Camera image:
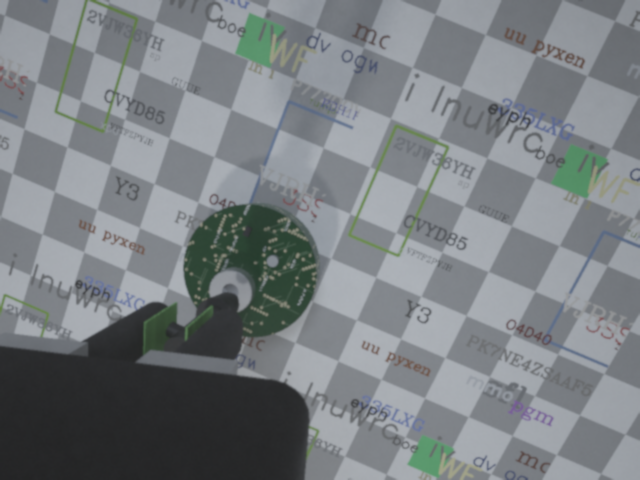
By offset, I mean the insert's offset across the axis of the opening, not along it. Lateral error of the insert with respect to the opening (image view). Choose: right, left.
Right
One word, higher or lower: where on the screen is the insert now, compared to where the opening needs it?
lower
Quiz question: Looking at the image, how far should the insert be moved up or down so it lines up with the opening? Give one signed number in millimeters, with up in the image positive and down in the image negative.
+1.7 mm
